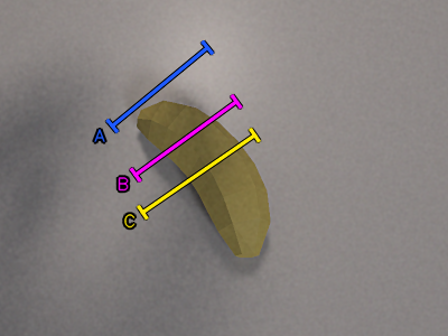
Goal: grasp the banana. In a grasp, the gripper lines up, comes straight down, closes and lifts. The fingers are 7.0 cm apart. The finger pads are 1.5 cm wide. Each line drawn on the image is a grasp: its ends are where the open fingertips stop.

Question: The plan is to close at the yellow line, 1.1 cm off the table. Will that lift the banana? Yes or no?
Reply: Yes
